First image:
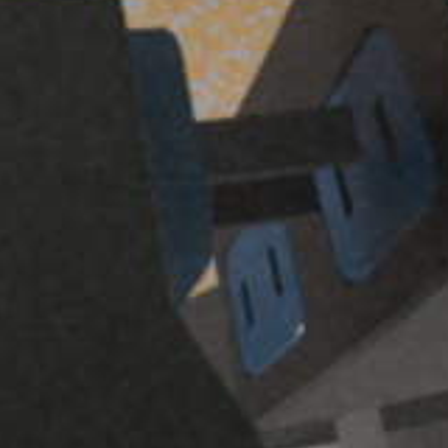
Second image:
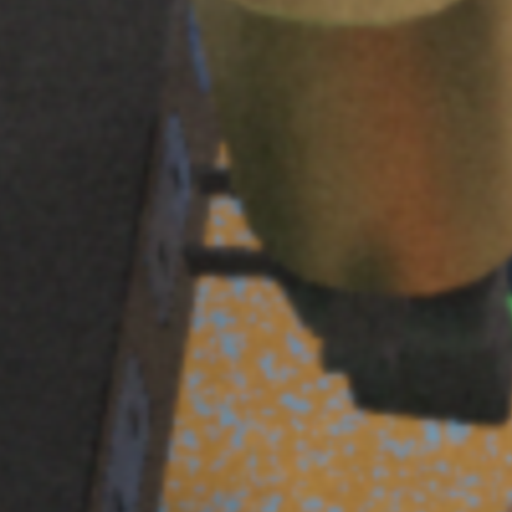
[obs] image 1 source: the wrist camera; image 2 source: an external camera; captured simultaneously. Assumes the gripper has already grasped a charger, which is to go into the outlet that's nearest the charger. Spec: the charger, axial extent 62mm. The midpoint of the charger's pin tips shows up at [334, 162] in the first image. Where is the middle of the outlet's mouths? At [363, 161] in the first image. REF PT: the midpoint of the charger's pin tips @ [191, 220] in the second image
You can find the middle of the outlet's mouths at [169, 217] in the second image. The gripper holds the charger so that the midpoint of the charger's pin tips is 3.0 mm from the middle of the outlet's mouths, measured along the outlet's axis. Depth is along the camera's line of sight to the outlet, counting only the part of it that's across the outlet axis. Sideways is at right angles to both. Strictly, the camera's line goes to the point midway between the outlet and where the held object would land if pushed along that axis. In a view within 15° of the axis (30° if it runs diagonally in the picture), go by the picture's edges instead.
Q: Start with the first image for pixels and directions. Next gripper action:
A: It's lined up and straight, so guide it straight in.
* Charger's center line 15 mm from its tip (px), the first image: [187, 180]
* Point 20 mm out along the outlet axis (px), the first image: [167, 185]
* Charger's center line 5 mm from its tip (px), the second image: [227, 221]
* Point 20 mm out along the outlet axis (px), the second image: [313, 224]
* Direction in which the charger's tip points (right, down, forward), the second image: [-1.00, -0.05, 0.04]
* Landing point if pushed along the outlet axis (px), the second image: [170, 219]
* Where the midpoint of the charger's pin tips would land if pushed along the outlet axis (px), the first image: [362, 158]
